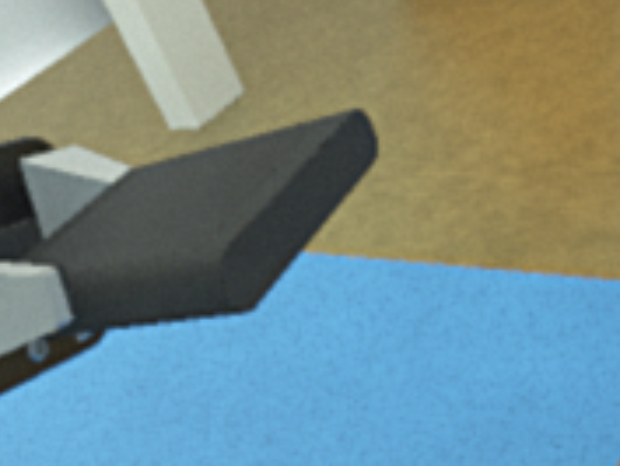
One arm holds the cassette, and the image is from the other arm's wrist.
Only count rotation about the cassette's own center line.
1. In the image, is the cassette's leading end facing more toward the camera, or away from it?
toward

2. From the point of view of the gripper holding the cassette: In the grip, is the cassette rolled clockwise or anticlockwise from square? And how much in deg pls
clockwise, 15°

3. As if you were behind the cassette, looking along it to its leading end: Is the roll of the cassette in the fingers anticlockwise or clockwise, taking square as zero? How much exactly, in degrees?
clockwise, 15°

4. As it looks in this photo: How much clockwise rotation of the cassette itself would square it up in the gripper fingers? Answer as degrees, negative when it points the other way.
15
